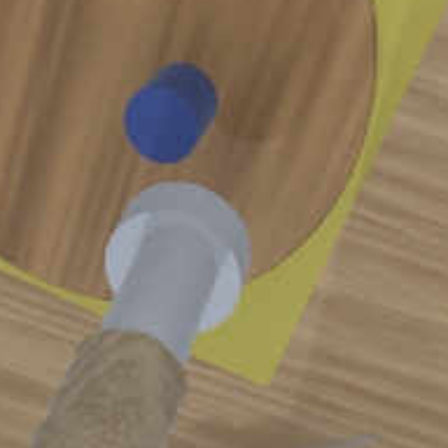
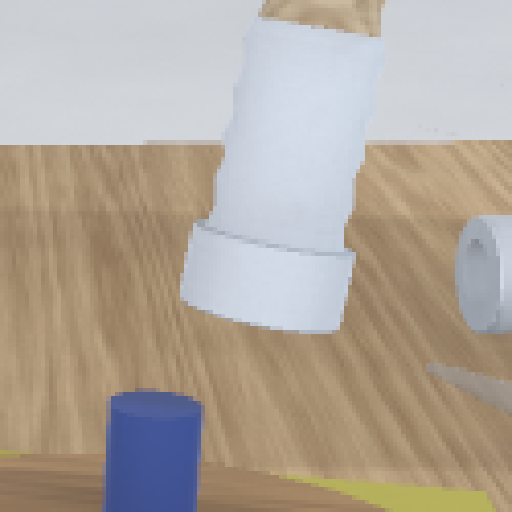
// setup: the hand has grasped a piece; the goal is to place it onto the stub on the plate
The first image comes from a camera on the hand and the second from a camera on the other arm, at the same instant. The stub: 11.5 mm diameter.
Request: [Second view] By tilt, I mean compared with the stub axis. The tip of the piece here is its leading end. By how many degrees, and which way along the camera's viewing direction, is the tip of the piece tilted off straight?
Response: 2.6° toward the camera
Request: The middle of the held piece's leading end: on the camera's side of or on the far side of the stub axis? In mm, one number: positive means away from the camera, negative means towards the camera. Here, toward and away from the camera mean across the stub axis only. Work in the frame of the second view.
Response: 10.2
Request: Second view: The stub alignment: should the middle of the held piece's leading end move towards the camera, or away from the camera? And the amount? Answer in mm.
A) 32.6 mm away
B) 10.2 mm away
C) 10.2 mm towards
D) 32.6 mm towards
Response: C
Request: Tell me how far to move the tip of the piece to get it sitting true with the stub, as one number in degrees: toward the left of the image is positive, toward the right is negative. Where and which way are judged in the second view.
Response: -7.7°
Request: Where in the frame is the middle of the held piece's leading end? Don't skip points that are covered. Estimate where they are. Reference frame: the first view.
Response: (186, 243)
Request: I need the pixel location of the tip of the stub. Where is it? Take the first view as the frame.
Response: (161, 125)
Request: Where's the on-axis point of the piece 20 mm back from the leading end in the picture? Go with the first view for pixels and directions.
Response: (157, 313)
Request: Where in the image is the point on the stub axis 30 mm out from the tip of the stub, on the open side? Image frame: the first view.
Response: (108, 186)
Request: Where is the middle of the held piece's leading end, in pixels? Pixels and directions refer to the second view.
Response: (258, 312)
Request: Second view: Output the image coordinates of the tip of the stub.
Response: (155, 404)
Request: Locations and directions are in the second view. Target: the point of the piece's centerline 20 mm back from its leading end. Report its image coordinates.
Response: (291, 154)
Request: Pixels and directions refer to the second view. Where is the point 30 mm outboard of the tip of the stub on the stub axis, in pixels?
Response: (170, 156)
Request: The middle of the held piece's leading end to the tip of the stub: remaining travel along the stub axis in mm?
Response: 9.9 mm
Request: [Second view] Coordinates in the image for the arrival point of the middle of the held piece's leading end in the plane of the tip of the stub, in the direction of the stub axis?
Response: (252, 388)
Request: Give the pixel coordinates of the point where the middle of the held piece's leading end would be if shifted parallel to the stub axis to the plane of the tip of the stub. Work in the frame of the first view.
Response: (199, 221)
